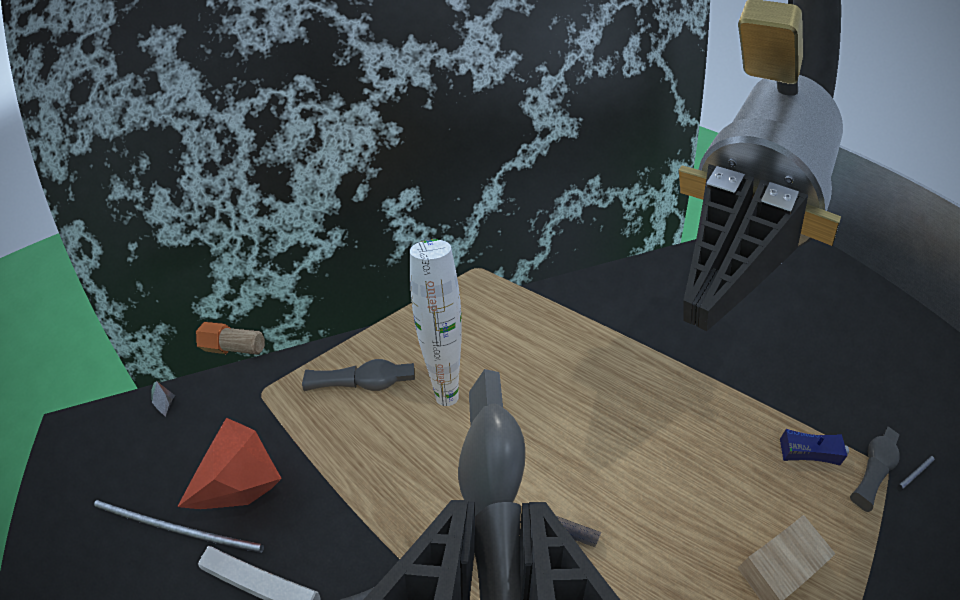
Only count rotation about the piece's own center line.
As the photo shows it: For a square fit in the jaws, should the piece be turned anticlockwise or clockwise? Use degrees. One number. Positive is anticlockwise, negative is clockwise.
24

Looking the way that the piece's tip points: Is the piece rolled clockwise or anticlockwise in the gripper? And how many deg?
Clockwise, 24°

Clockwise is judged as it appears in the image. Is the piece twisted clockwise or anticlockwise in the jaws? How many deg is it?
Clockwise, 24°
